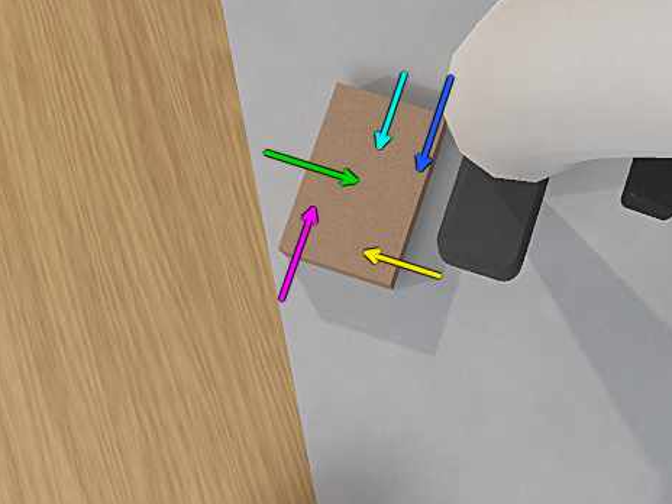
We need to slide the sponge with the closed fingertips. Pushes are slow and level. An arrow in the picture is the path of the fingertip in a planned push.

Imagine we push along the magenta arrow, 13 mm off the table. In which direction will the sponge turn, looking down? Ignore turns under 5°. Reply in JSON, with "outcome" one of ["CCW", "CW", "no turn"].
{"outcome": "CW"}

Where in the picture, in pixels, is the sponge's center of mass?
(365, 186)
